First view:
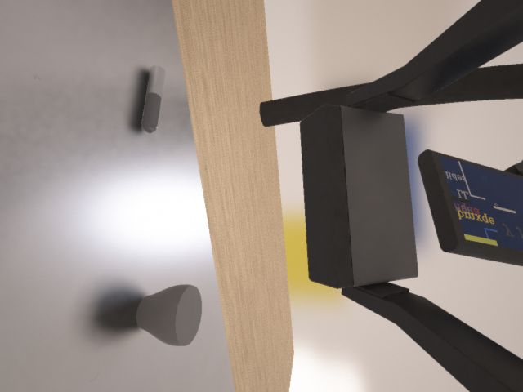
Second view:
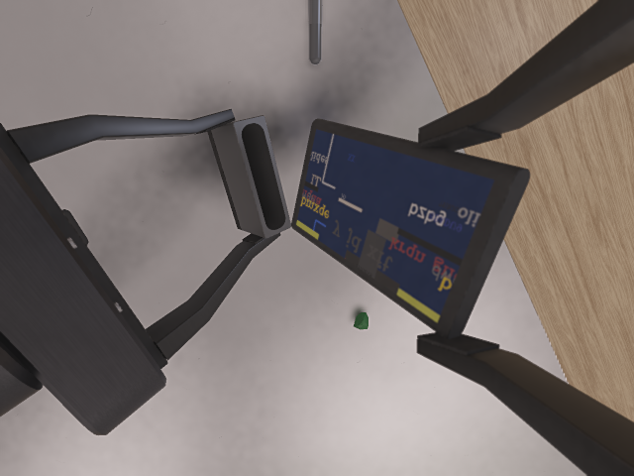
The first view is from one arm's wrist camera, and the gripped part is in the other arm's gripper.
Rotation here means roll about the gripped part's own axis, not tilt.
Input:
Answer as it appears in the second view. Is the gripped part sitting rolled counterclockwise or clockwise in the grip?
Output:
Counterclockwise
